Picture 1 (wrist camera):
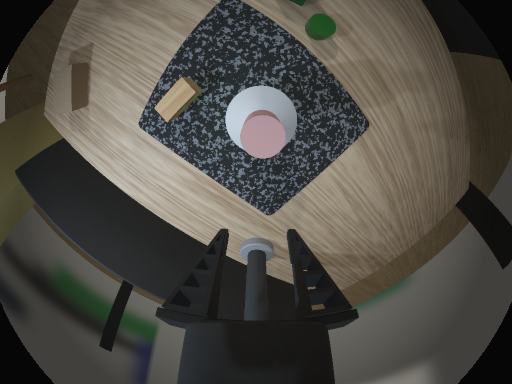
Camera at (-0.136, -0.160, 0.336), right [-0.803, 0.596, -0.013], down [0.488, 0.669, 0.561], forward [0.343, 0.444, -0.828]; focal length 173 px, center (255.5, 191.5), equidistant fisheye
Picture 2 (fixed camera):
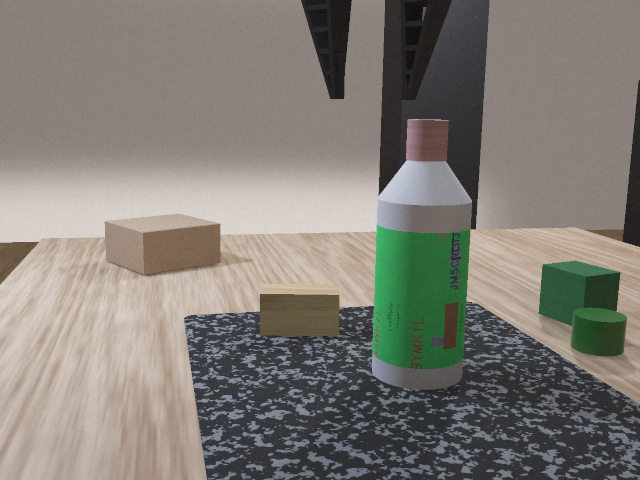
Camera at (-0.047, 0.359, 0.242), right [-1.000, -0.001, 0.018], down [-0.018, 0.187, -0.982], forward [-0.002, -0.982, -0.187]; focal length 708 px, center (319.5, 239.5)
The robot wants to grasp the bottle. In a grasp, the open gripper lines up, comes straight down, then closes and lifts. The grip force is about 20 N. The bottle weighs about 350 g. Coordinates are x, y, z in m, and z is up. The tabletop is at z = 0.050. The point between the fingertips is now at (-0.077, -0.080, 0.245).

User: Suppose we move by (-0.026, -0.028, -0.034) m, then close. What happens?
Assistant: The fingers miss it, and close on air.
